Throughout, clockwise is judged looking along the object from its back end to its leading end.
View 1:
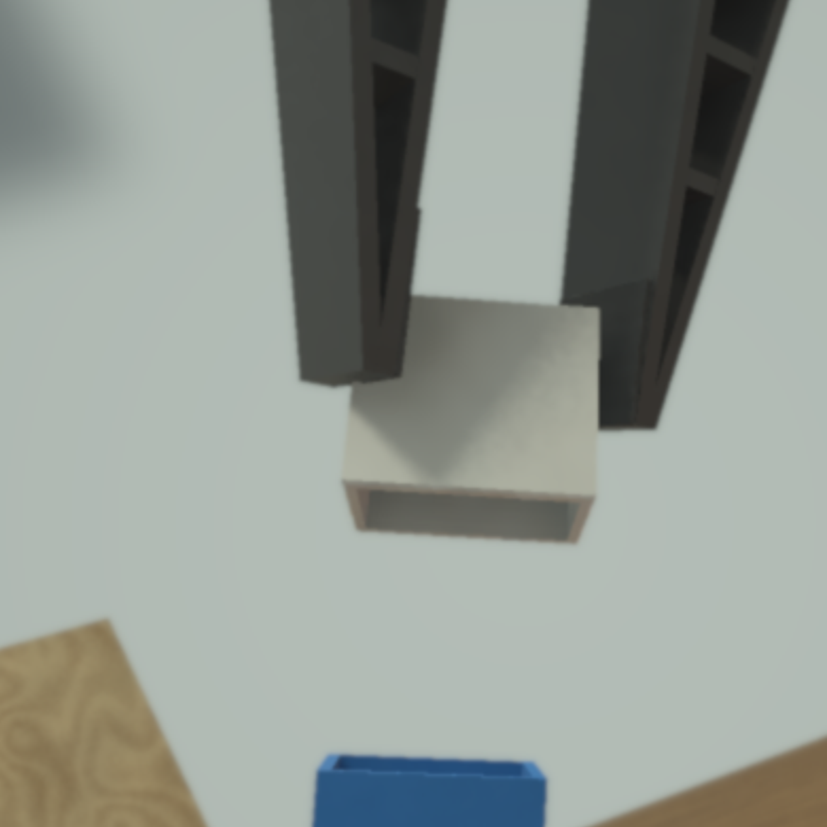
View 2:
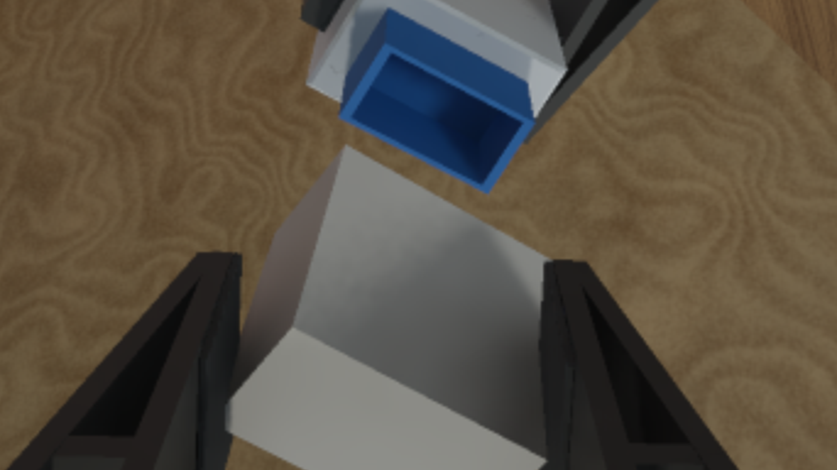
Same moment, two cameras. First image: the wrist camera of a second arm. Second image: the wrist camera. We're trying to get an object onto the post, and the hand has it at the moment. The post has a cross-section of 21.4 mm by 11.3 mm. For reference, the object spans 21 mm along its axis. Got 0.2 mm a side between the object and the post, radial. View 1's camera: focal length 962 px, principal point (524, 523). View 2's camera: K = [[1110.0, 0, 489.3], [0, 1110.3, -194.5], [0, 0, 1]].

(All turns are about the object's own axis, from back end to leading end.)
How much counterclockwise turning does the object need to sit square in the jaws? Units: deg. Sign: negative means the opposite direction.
29
